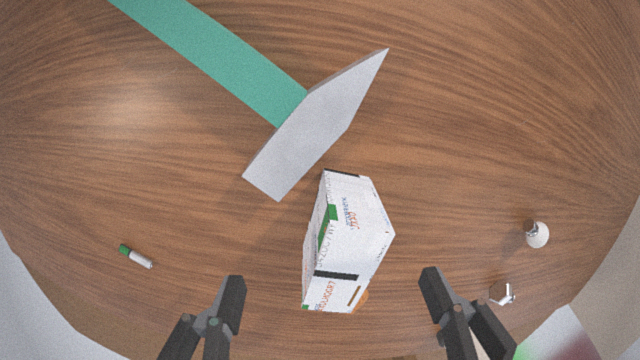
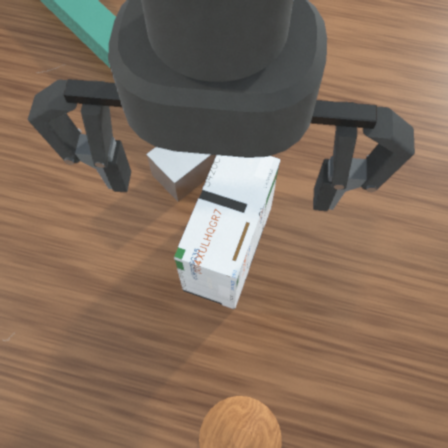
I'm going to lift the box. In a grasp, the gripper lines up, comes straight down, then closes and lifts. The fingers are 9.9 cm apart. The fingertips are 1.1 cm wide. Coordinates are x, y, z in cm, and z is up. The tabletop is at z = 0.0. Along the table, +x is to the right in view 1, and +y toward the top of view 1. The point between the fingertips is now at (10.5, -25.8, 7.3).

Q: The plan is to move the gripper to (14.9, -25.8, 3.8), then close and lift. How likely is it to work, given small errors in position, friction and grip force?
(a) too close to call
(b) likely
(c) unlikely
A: c

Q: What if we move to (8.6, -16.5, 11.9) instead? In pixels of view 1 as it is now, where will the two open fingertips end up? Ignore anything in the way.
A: (78, 164) and (504, 152)

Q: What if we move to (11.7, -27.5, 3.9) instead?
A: (275, 262) and (413, 255)

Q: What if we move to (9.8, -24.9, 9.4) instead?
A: (219, 302) and (423, 296)
